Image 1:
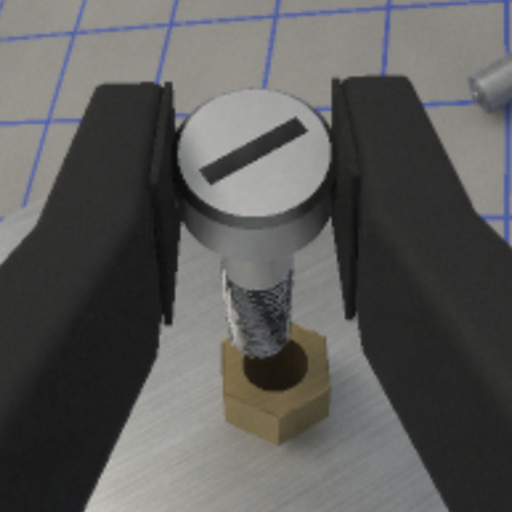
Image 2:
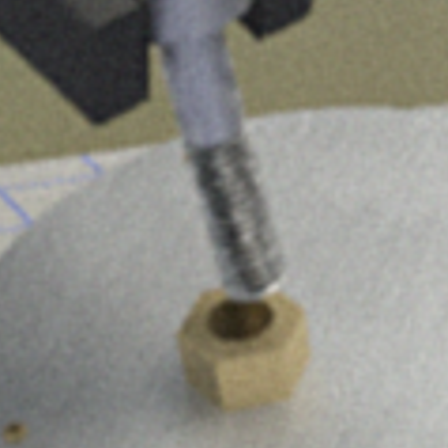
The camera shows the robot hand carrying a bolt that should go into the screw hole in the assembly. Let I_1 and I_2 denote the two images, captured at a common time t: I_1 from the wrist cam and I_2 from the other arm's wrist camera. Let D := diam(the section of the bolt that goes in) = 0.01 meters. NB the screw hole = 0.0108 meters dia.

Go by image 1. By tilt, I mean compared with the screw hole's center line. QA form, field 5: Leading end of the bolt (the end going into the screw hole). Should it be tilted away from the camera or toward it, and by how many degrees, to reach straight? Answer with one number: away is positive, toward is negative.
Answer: -9.8°
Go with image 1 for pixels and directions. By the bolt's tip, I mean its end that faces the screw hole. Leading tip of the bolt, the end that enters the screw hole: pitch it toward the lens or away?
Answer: Toward the lens
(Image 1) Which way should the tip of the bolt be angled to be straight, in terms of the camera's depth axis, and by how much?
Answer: Toward the camera, 9.8°
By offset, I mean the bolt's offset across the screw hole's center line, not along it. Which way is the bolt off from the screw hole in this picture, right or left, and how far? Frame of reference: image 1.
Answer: Left, 2.5 mm
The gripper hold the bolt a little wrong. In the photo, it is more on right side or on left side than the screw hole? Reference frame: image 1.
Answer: Left side
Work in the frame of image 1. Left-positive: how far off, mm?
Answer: 2.5 mm
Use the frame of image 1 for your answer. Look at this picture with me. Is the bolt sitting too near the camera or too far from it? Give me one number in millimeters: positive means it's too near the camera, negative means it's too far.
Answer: -2.2 mm
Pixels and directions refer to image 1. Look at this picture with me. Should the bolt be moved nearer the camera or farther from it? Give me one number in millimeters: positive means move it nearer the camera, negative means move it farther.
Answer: +2.2 mm
